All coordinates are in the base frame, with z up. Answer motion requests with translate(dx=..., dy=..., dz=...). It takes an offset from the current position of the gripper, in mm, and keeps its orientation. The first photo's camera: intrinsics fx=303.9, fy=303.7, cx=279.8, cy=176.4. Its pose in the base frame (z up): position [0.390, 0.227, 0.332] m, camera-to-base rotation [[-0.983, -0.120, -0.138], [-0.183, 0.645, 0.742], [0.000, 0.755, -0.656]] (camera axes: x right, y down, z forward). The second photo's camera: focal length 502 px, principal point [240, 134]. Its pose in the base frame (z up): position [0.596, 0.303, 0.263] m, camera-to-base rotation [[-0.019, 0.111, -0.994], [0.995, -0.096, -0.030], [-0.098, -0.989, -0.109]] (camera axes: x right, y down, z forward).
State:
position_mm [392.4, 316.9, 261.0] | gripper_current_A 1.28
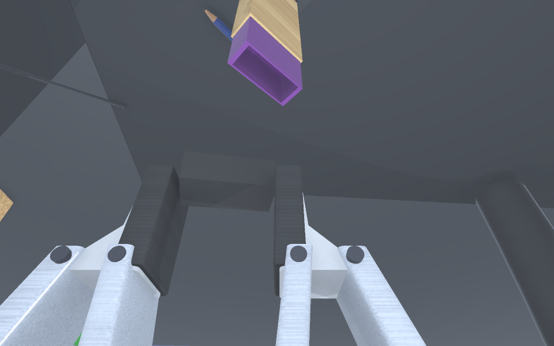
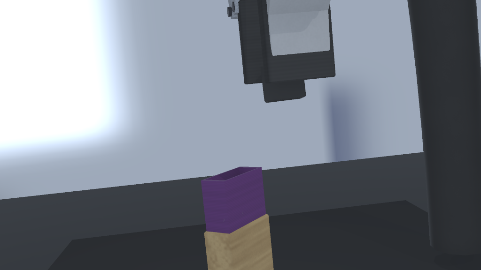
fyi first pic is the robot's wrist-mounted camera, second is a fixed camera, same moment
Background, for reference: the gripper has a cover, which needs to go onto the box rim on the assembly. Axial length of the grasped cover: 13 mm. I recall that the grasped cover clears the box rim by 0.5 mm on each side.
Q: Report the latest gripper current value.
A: 1.28 A

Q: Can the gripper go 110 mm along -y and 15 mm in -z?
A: translate(dx=0.0, dy=-110.0, dz=-15.0)

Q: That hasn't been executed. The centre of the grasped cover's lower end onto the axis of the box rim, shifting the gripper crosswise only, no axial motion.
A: translate(dx=-9.9, dy=-24.3, dz=0.0)
